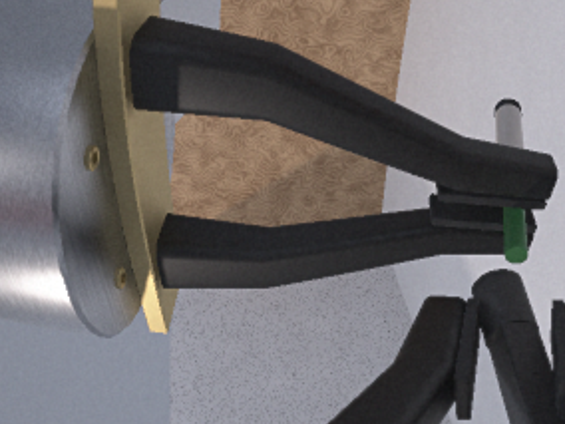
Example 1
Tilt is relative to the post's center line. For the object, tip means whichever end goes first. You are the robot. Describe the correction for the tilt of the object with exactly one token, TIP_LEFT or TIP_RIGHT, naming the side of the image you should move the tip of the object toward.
TIP_RIGHT
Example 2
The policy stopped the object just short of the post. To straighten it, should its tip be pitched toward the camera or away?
Its tip should be pitched away from the camera.
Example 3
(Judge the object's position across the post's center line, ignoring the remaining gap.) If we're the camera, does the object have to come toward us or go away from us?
away from us
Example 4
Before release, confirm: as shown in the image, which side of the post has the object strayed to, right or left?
Left
